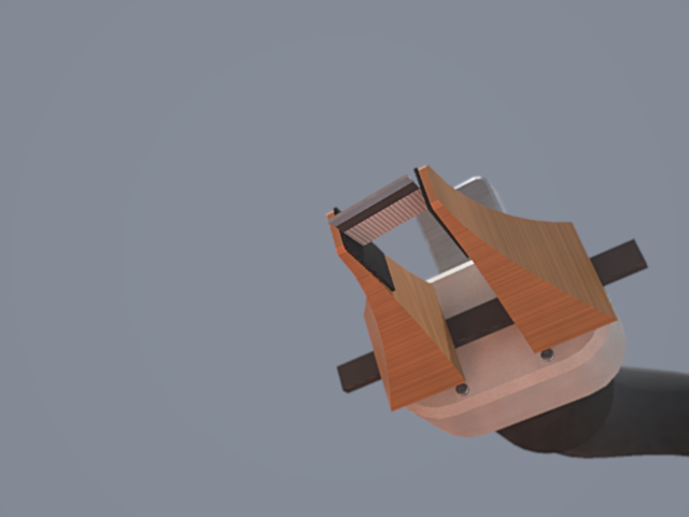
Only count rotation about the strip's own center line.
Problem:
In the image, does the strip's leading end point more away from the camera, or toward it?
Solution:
Toward

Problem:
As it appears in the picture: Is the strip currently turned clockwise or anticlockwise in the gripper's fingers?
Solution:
Anticlockwise
